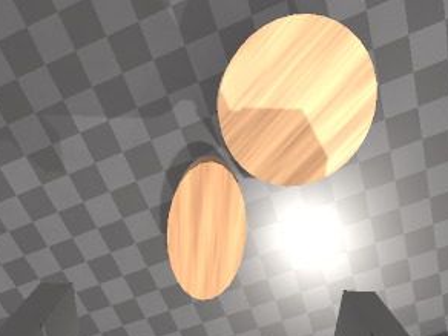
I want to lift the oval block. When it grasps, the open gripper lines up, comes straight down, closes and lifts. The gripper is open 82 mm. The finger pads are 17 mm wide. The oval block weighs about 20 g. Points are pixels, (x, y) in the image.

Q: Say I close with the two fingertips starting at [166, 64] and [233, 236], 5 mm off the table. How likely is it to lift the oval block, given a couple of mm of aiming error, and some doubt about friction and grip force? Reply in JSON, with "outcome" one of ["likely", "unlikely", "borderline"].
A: {"outcome": "unlikely"}
